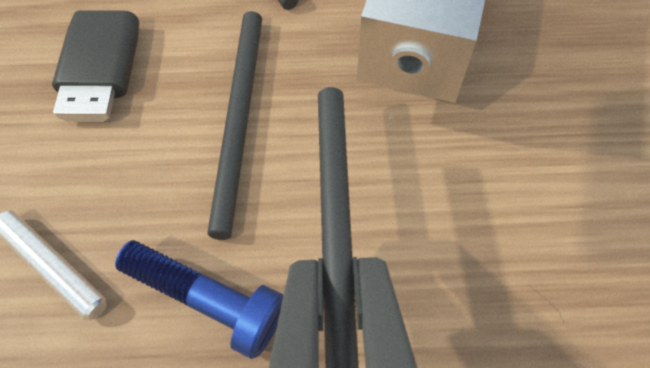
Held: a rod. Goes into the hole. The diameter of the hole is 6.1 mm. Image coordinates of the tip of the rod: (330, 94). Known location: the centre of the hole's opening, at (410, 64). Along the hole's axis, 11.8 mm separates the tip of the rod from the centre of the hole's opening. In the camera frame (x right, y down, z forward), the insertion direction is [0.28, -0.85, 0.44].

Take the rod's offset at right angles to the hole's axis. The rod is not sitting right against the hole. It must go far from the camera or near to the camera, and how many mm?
Near to the camera, by 3.3 mm.
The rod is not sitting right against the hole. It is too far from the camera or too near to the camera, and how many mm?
Too far from the camera, by 3.3 mm.
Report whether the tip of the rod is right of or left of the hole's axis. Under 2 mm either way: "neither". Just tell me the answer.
Left
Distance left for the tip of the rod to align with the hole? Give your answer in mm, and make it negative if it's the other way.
-15.2
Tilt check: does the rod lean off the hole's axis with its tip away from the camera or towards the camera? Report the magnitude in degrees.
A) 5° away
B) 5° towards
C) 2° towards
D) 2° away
A
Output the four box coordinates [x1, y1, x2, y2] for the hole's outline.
[397, 55, 423, 73]
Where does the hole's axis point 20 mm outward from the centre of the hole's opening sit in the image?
(390, 136)
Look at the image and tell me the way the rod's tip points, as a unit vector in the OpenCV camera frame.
[-0.03, -0.87, 0.49]
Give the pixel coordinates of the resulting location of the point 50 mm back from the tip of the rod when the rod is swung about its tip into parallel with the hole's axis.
(257, 304)
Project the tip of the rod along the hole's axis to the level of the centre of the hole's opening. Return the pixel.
(344, 54)
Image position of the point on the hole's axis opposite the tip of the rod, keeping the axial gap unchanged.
(398, 105)
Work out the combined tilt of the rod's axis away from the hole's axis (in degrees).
18°
